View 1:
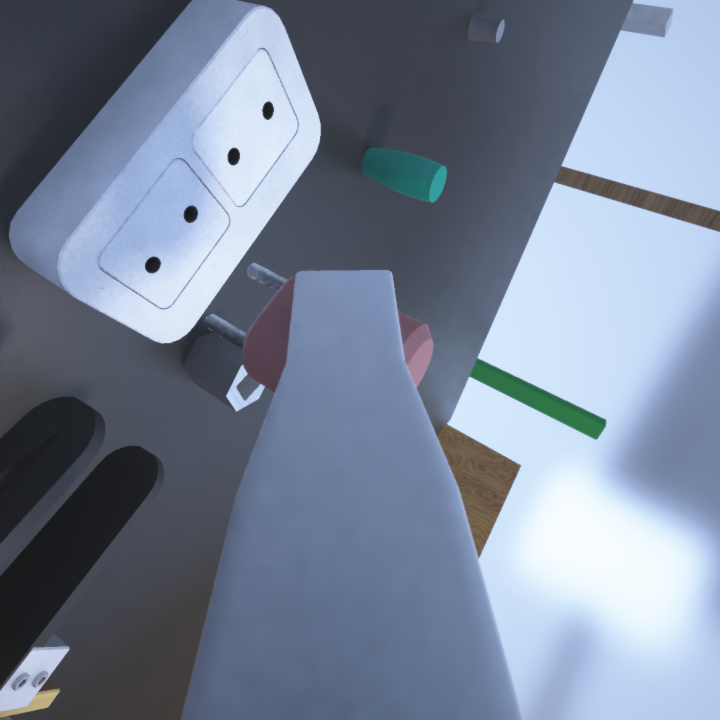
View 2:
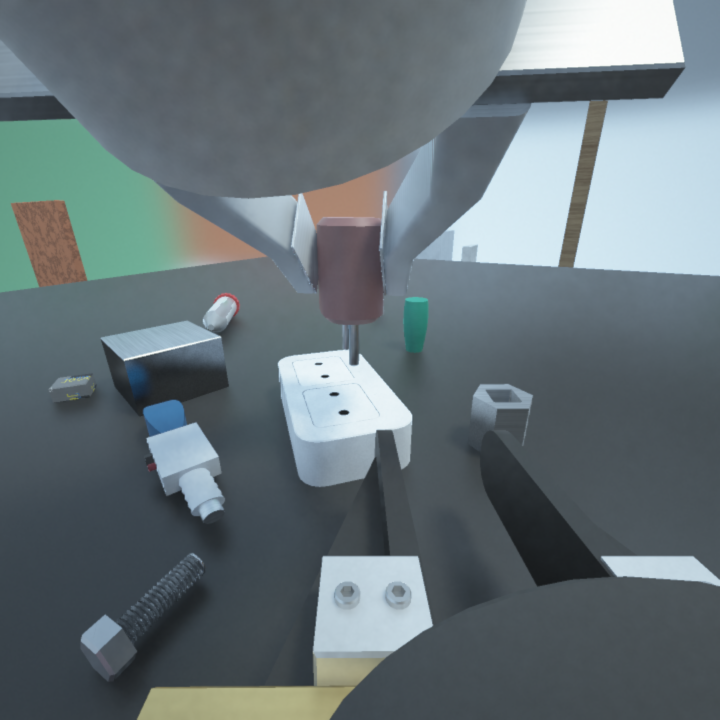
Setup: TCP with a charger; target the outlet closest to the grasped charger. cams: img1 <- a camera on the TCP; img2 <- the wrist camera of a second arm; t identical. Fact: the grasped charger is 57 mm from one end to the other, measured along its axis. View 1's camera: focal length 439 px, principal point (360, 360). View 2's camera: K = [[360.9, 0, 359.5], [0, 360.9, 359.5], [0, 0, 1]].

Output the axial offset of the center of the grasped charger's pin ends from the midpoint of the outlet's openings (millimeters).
25.3 mm

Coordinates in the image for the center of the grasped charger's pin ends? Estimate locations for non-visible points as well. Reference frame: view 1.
(230, 294)

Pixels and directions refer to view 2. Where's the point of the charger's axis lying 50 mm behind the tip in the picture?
(350, 237)

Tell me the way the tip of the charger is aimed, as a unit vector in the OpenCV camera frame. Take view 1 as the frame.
[-0.82, -0.45, 0.35]

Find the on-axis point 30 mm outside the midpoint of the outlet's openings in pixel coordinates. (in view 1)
(245, 277)

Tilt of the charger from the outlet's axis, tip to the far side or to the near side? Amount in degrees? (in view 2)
0 deg

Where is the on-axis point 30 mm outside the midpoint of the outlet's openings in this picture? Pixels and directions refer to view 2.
(336, 343)

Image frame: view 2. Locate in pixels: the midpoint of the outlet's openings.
(338, 402)

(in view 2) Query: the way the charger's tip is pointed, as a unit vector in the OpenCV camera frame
[-0.01, 0.93, 0.38]

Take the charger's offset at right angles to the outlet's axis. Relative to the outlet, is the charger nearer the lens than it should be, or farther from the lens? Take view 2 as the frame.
Nearer

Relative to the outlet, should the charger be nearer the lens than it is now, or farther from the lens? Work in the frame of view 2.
Farther

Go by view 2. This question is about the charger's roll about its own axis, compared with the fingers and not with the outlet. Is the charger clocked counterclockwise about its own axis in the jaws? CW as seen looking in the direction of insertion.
Yes

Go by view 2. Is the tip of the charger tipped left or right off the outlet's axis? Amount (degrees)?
Left, 1 deg

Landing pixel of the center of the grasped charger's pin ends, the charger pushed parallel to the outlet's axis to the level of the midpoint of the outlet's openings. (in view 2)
(351, 406)

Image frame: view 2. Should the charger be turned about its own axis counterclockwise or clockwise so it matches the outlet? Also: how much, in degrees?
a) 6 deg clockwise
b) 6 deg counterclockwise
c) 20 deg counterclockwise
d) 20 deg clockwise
b

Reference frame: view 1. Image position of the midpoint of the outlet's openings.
(172, 239)

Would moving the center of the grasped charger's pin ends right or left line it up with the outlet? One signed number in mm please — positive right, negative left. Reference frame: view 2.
-5.9

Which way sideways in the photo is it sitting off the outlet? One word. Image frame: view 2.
right

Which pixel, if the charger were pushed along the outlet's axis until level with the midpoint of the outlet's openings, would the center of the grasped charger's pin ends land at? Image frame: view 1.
(171, 262)

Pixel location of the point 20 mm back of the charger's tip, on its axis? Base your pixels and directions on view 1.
(284, 324)

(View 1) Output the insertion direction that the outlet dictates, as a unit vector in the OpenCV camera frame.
[-0.82, -0.44, 0.36]

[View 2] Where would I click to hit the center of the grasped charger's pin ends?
(350, 356)
